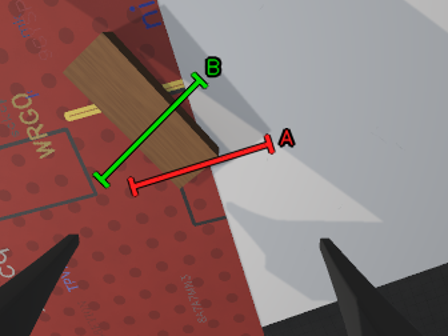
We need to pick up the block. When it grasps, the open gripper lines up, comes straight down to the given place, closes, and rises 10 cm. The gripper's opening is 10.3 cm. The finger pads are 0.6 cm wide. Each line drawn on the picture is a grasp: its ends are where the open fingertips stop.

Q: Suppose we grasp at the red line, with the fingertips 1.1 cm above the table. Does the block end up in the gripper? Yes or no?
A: No
